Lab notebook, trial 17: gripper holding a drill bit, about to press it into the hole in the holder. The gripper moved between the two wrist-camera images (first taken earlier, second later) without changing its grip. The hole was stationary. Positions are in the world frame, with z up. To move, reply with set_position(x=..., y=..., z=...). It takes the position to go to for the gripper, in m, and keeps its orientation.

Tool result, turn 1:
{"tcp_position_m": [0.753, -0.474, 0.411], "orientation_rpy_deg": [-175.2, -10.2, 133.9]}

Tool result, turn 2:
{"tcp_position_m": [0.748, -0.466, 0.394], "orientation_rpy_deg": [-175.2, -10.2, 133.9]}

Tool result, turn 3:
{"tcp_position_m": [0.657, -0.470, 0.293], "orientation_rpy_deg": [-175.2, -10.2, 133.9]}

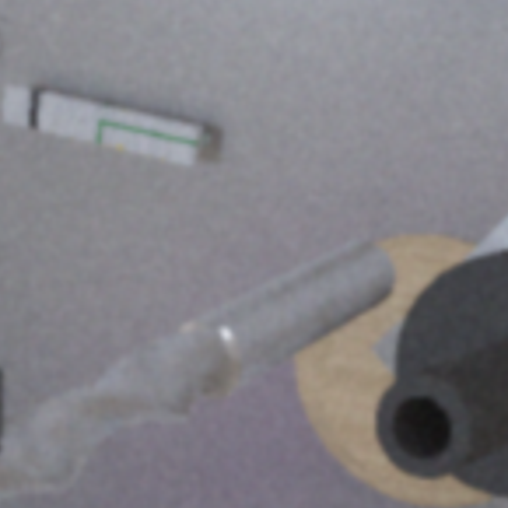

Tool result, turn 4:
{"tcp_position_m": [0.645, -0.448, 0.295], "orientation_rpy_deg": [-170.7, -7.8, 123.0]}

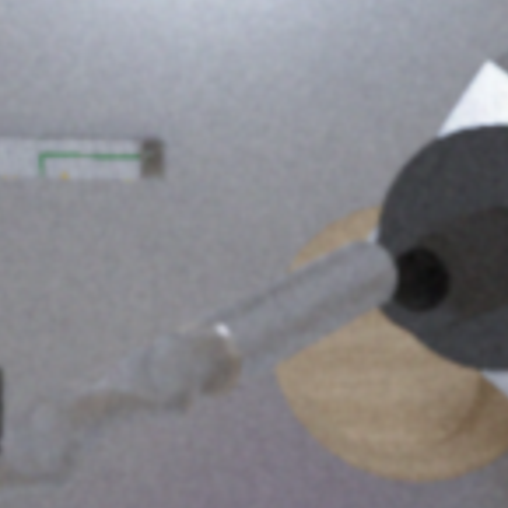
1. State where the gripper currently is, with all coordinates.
[0.645, -0.448, 0.295]
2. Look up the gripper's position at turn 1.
[0.753, -0.474, 0.411]
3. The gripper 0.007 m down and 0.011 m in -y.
set_position(x=0.645, y=-0.459, z=0.288)
